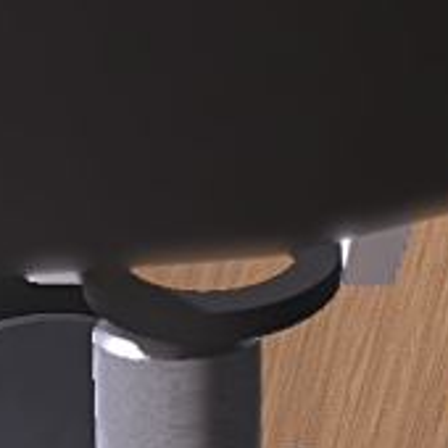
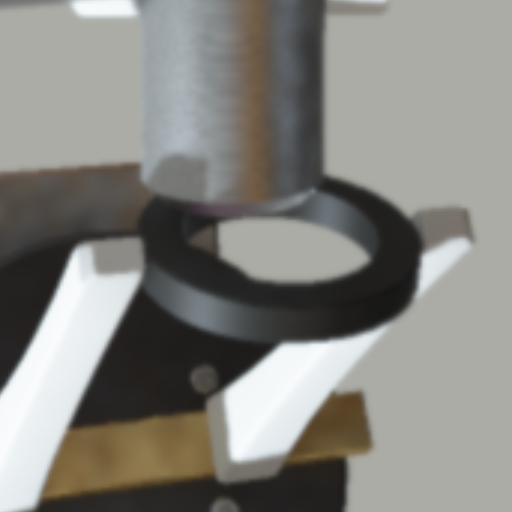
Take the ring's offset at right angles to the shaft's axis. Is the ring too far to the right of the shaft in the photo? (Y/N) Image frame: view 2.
Y
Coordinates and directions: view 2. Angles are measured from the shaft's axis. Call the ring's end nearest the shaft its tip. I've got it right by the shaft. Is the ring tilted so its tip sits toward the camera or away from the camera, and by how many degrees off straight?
Tip toward the camera, 10°
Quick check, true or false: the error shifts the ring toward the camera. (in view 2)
True
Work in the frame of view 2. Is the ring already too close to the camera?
Yes
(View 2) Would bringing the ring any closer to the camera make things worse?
Yes
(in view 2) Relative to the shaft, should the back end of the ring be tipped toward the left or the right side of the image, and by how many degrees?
Toward the right side, 5 degrees
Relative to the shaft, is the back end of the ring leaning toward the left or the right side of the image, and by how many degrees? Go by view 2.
Toward the left side, 5 degrees
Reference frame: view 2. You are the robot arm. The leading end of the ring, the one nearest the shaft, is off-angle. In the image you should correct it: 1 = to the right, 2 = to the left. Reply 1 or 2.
2
